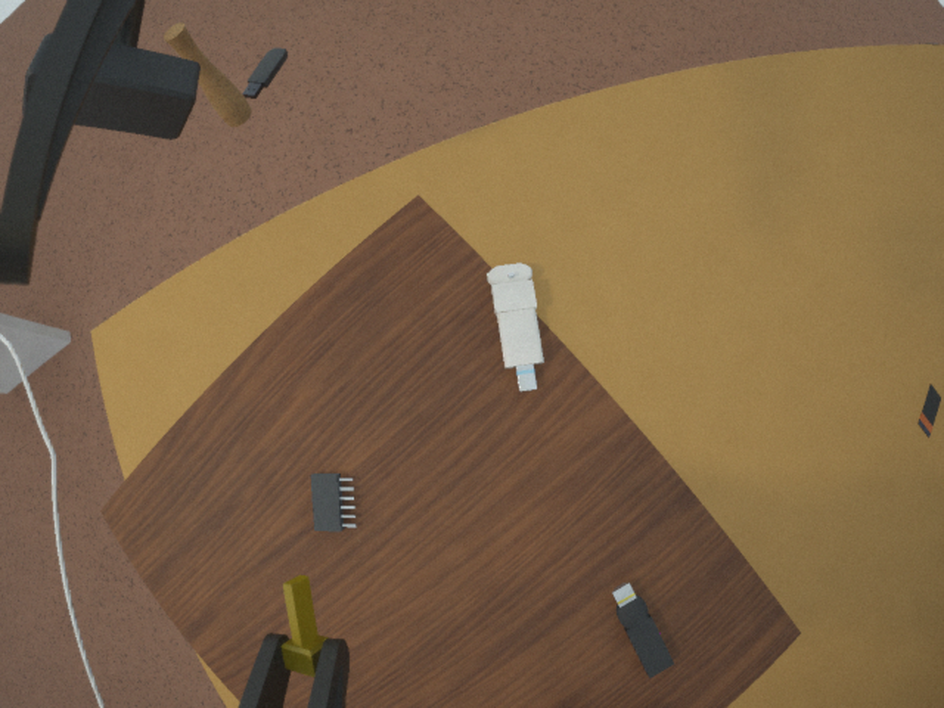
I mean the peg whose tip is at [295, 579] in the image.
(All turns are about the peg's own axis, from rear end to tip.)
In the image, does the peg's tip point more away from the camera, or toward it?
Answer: Toward
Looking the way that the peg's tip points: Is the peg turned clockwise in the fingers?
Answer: No
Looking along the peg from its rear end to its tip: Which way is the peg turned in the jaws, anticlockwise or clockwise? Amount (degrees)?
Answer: 18° anticlockwise
